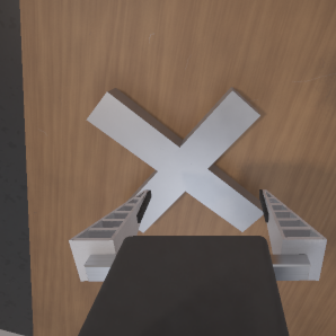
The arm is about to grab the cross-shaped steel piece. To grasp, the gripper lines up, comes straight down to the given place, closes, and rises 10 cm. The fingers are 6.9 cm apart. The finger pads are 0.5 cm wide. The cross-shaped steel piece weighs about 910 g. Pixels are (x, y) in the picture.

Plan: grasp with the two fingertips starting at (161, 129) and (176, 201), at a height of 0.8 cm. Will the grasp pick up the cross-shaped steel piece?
No.
